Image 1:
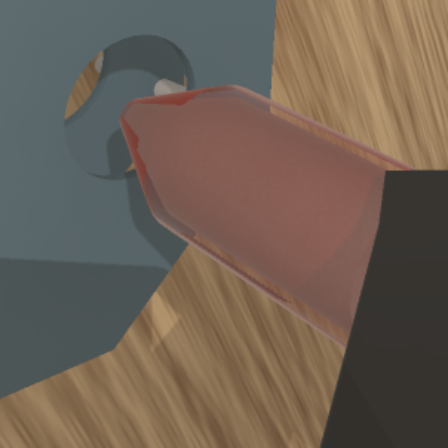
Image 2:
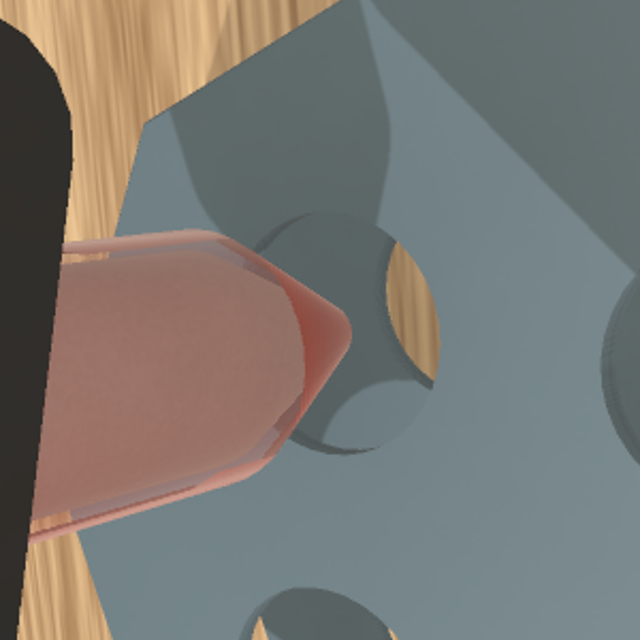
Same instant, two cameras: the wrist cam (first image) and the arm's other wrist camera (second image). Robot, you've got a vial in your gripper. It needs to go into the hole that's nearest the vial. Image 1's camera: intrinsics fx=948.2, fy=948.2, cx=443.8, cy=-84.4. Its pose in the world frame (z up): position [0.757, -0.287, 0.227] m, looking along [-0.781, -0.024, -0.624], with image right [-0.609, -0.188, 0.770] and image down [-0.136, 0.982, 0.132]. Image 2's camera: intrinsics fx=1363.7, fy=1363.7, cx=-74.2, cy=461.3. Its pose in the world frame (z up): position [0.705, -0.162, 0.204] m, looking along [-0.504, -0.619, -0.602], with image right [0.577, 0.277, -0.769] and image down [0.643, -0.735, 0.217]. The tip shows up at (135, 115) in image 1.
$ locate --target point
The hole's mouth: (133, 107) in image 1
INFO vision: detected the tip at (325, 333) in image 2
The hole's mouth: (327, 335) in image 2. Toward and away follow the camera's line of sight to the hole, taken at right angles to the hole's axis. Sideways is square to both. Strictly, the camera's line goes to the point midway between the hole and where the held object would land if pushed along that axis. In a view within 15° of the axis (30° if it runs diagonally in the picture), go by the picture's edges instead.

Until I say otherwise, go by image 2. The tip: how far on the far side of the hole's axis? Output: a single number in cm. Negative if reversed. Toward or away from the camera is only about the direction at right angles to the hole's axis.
-0.1
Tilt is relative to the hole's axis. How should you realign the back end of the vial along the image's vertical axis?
Tilt it down
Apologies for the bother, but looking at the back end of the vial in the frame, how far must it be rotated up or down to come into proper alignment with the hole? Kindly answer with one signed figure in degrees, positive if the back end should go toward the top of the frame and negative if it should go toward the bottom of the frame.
-2.2°
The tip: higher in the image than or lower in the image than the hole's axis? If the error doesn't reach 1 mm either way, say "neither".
neither
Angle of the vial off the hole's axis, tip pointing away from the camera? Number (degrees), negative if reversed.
2.3
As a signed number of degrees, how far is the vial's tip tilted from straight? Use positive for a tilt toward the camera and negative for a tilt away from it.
-2.3°
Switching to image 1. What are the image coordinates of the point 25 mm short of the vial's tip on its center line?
(209, 157)
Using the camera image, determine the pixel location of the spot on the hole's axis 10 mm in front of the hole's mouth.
(162, 120)
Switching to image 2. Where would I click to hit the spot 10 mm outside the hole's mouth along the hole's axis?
(277, 349)
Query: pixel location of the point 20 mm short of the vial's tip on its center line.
(225, 353)
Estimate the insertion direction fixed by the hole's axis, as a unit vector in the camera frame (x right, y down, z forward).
[0.77, -0.22, 0.60]
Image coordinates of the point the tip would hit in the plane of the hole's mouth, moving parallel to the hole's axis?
(334, 330)
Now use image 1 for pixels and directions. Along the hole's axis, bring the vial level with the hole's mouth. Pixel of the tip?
(130, 112)
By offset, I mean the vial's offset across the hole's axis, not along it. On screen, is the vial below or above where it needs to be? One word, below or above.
below
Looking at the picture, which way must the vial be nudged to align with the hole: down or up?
Up
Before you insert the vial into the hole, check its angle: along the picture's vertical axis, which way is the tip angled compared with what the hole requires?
Up
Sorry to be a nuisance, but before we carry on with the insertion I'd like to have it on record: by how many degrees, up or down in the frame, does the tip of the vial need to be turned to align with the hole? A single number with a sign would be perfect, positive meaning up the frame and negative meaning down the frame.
-2.9°
